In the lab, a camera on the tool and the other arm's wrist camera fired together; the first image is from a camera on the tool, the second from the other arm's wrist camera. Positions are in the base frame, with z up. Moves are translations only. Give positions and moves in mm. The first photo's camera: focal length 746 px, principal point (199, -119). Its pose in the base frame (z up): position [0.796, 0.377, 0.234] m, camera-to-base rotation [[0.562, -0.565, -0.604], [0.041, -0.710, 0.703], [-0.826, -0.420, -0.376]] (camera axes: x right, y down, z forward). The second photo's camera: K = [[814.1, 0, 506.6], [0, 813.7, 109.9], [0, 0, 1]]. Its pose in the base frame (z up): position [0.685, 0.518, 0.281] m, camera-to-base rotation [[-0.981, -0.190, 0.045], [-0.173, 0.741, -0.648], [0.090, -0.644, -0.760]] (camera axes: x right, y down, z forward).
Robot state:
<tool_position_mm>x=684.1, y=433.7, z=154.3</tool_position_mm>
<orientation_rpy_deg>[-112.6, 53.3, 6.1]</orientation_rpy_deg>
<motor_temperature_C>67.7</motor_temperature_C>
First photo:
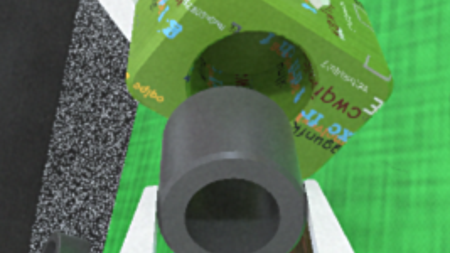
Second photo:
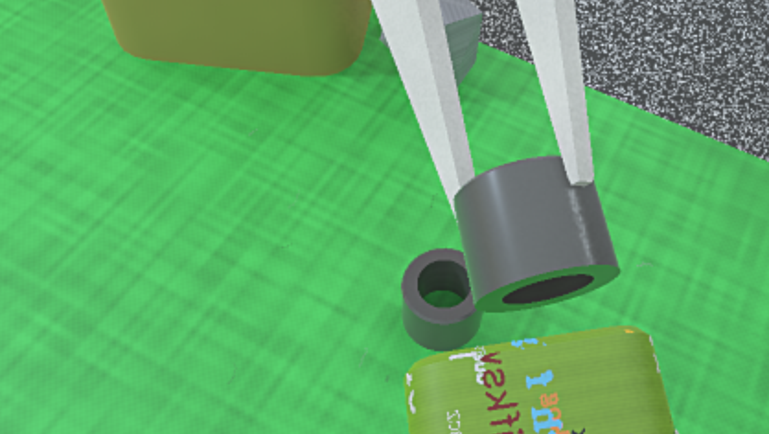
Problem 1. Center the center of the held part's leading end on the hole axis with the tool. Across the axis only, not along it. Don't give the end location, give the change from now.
x=6.3, y=1.9, z=-2.7
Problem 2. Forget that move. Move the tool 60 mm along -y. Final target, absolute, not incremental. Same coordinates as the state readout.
x=684.1, y=373.7, z=154.3
